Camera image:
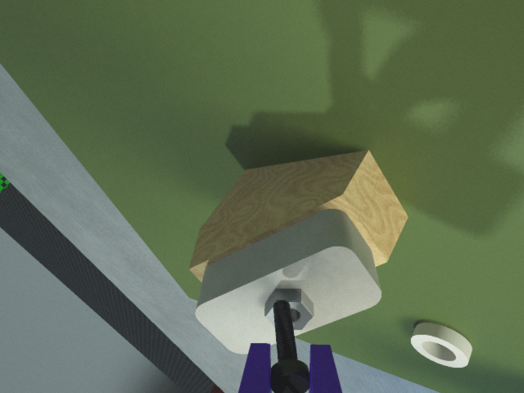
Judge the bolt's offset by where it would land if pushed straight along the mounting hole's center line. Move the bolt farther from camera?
Yes
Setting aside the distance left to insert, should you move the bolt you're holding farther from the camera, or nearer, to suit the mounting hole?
Farther
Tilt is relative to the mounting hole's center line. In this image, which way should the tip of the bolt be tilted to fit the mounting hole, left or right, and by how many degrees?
Right, 6 degrees
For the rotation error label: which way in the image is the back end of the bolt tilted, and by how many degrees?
Right, 6°
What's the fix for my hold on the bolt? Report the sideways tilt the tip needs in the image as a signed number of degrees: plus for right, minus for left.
6°
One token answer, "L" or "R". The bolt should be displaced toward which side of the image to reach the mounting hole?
R
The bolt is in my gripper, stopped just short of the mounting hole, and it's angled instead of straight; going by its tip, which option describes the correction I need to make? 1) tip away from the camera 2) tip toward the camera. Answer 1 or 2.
2
